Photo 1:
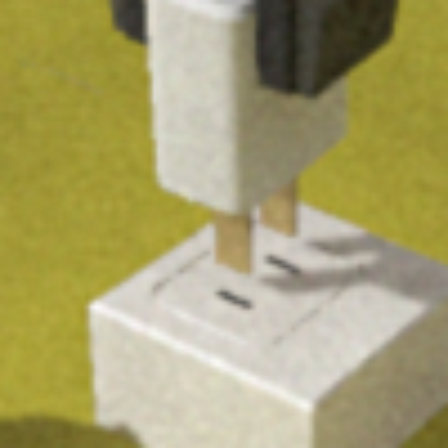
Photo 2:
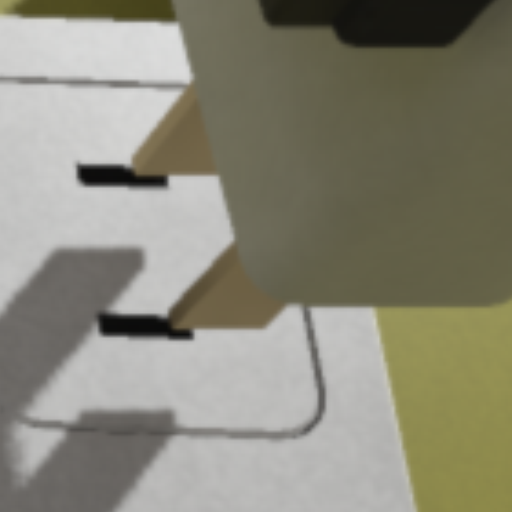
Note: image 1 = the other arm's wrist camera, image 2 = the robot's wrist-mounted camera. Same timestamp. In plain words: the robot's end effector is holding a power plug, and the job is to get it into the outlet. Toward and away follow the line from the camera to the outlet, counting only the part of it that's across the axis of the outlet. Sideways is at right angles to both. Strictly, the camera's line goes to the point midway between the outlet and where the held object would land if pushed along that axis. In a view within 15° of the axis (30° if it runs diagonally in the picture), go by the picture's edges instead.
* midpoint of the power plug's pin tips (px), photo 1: (257, 250)
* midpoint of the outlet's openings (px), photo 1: (259, 282)
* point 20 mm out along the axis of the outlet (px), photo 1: (260, 173)
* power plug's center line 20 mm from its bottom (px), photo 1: (254, 141)
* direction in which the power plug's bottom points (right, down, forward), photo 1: [-0.07, 0.74, 0.67]
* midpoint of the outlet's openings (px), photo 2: (133, 250)
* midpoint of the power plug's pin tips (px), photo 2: (193, 244)
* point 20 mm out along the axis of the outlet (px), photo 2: (278, 88)
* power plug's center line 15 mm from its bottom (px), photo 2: (308, 116)
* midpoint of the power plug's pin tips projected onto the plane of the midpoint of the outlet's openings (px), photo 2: (164, 274)
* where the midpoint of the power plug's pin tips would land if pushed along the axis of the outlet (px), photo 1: (257, 272)

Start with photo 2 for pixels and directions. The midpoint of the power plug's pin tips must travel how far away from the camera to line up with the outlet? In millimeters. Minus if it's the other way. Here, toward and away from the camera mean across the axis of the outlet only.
0

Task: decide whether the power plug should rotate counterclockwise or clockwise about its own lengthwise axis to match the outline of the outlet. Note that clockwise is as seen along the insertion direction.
clockwise

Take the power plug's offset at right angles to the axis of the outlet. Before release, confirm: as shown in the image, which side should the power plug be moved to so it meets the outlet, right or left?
Left

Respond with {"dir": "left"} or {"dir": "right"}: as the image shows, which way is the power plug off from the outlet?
{"dir": "right"}

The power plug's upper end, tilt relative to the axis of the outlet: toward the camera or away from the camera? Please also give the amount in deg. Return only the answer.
1° away
